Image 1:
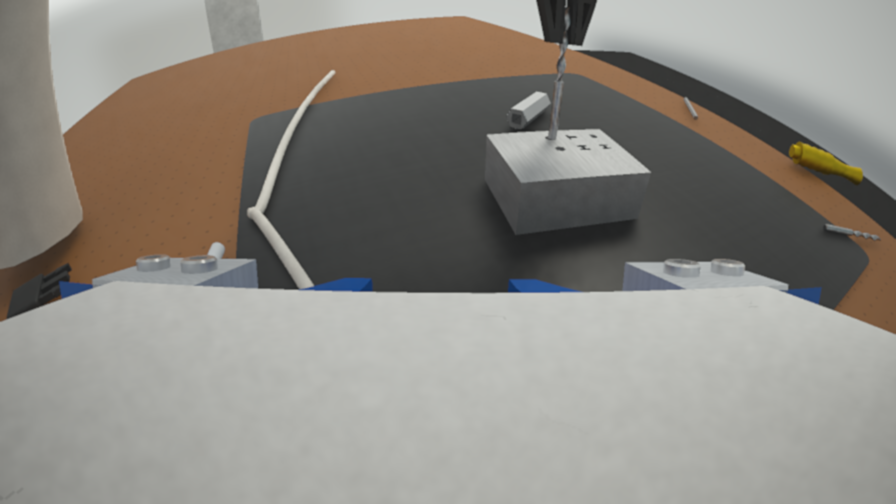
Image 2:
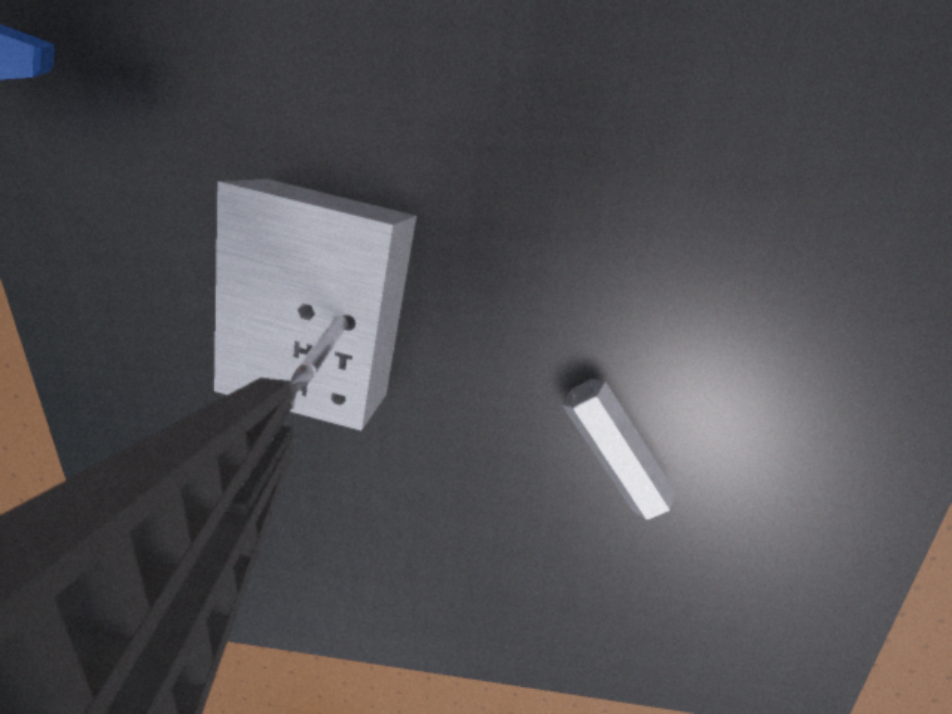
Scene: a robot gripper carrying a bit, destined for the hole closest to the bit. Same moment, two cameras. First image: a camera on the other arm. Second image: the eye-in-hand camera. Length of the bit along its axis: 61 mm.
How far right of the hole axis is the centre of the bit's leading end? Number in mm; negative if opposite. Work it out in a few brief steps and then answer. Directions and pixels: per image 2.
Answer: Leading end at (340, 322), hole at (347, 322)
Gap along the axis ≈ 0.3 mm
Pushed straight in, it lands at (341, 321)
Its miss has a component of 6.6 px left
Scale that way ≈ 3.55 px/mm
Offset = 6.6 / 3.55 = 1.9 mm
Answer: -1.9
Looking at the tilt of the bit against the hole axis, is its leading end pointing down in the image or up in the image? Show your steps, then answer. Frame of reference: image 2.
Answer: Leading end at (340, 322)
30 mm back along its center line: (302, 377)
If it were straight, that would be at (286, 363)
The difference has a component of 13.9 px down in the image
At about 4.33 px/mm, that's 13.9 / 4.33 = 3.2 mm
Its tail end leans asin(3.2 / 30) = 6° that way, so its leading end points up in the image
Answer: Up
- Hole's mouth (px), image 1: (549, 138)
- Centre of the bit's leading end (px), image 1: (551, 139)
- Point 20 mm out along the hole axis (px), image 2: (315, 348)
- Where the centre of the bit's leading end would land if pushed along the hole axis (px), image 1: (551, 139)
